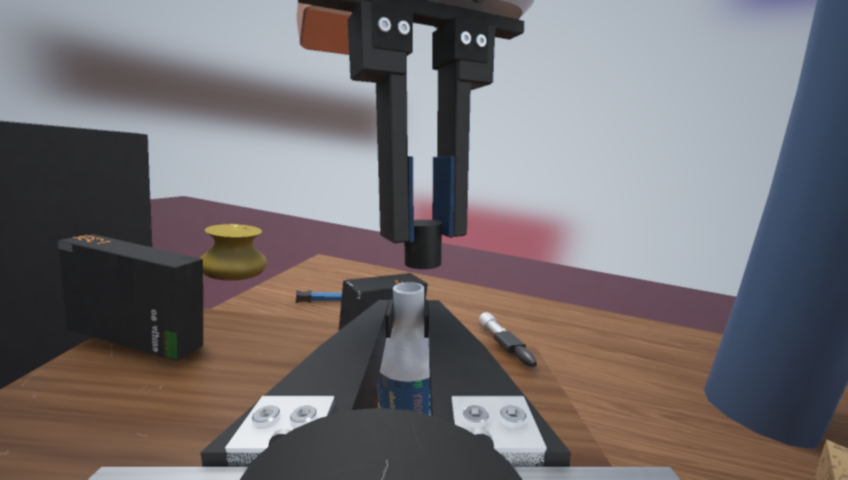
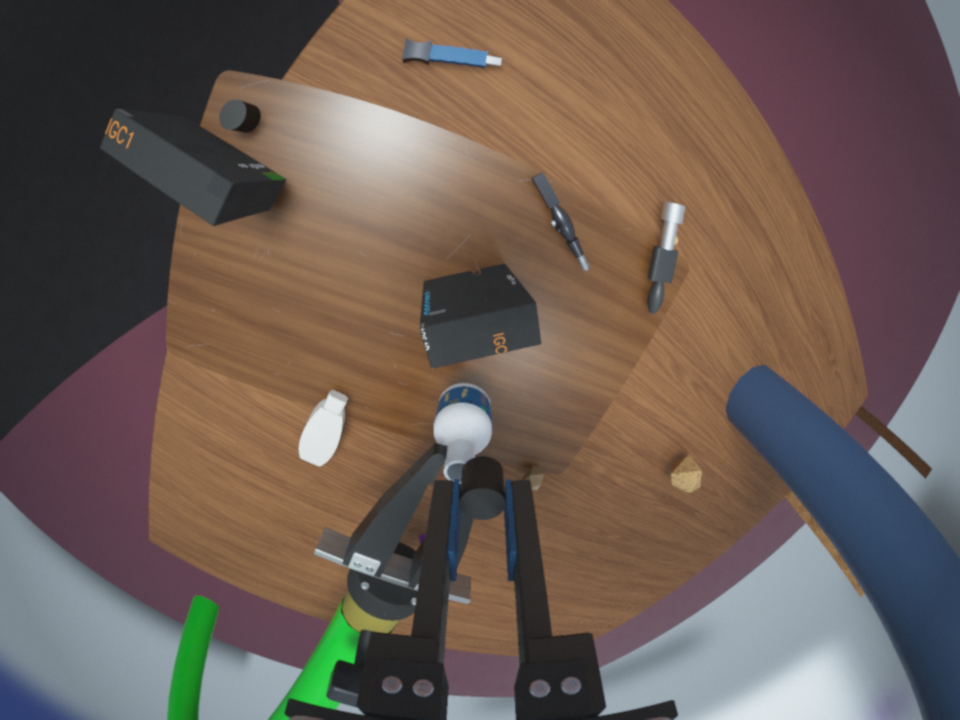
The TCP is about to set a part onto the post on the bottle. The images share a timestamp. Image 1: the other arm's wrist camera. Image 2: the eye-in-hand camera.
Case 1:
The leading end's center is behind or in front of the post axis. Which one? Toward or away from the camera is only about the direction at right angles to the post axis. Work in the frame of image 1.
Behind
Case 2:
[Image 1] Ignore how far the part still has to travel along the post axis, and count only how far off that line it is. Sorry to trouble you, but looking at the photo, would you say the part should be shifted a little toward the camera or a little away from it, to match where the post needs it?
toward
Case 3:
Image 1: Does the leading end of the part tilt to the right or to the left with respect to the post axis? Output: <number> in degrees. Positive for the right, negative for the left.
0.0
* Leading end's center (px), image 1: (423, 264)
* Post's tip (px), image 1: (408, 287)
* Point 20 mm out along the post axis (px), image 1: (408, 247)
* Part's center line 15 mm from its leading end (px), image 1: (423, 235)
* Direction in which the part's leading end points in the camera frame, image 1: [0.00, 0.97, 0.22]
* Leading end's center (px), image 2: (482, 471)
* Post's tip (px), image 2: (459, 472)
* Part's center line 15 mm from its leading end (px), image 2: (482, 494)
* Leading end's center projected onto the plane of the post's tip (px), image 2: (482, 460)
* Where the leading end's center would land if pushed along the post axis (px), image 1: (423, 279)
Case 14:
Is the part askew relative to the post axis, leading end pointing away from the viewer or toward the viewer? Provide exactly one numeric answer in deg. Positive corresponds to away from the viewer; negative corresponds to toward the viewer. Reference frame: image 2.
0.0
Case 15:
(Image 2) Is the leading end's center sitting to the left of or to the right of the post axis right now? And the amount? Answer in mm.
11.0 mm right
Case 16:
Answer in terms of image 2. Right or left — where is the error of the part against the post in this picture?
Right
